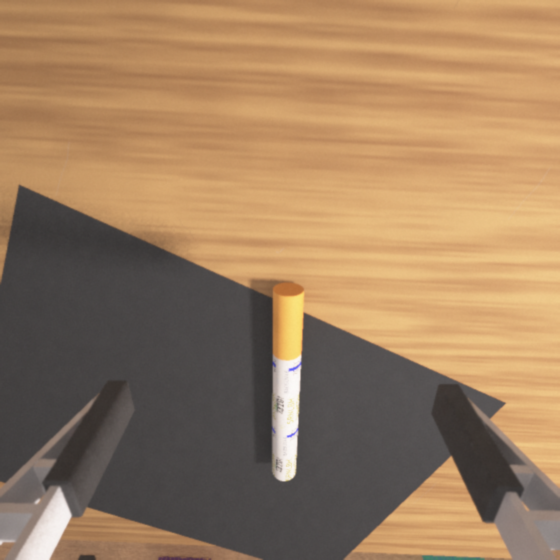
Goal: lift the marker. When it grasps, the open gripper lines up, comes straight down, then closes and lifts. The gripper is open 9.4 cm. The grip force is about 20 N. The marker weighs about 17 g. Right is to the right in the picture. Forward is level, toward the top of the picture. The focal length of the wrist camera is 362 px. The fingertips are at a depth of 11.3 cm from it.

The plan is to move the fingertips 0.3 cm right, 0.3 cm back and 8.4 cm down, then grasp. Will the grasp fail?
No.

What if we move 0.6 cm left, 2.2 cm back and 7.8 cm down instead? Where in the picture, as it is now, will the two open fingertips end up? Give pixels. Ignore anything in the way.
(184, 322) and (361, 323)

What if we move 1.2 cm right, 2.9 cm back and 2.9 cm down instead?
(198, 397) and (423, 400)

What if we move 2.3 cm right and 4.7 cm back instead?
(218, 492) and (475, 496)
